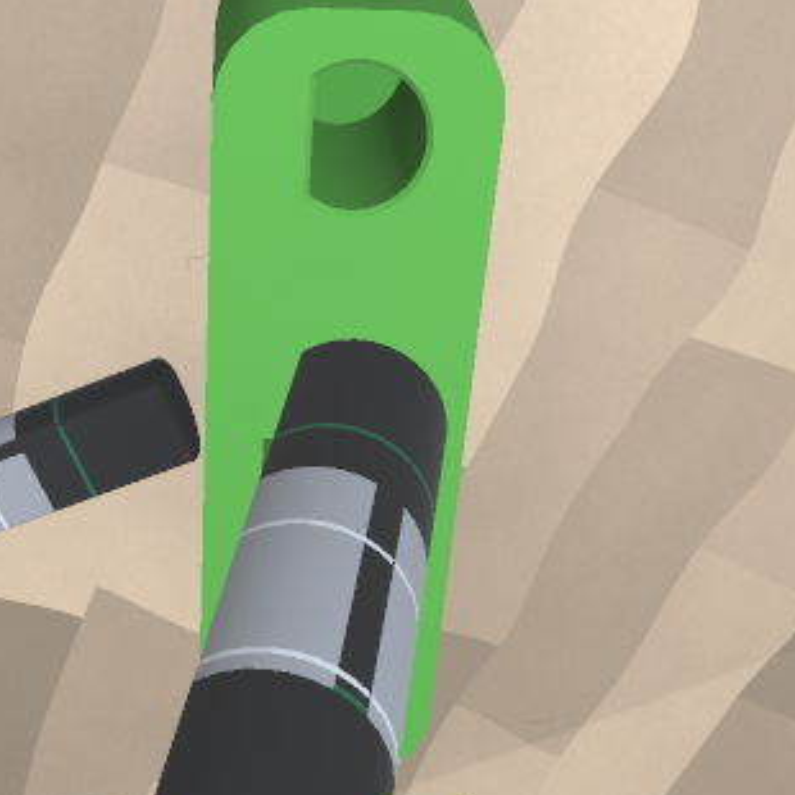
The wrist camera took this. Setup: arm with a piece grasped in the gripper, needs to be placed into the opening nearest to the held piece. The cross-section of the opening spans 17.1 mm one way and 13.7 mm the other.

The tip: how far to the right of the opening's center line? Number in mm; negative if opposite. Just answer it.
-4
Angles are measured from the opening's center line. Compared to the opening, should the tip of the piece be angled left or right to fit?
Left.
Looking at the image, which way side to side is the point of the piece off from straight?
Right
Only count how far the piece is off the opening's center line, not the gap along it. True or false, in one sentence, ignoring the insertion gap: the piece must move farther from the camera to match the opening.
False, it must not move farther from the camera.
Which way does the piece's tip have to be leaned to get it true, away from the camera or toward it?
Toward
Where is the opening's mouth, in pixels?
(355,140)
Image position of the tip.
(354,423)
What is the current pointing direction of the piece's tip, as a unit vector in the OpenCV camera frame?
[0.17, -0.59, 0.79]
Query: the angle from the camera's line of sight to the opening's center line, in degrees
17.6
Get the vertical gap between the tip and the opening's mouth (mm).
67
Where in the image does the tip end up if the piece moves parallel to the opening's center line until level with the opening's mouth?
(322,168)
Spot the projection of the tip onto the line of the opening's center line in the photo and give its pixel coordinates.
(400,387)
